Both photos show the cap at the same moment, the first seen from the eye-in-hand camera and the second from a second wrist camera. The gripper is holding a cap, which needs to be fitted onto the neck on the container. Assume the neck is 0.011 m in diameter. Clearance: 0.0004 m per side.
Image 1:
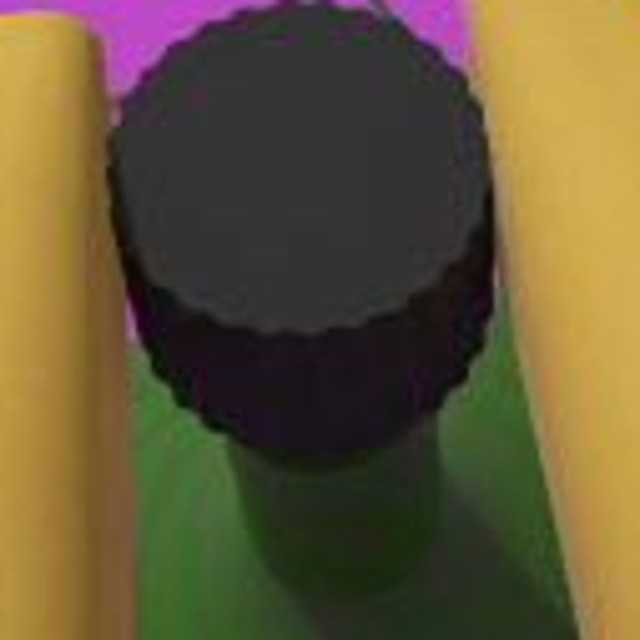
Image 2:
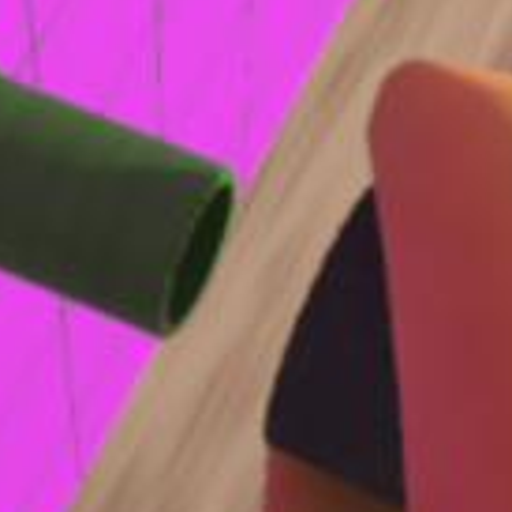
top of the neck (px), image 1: (321, 373)
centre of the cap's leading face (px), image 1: (312, 291)
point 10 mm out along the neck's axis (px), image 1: (305, 273)
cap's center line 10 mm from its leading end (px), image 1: (300, 182)
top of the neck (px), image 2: (200, 254)
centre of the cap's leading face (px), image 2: (326, 310)
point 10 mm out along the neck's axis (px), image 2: (356, 319)
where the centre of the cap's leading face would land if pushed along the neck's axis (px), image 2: (199, 257)
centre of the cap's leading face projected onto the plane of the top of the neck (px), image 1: (325, 372)
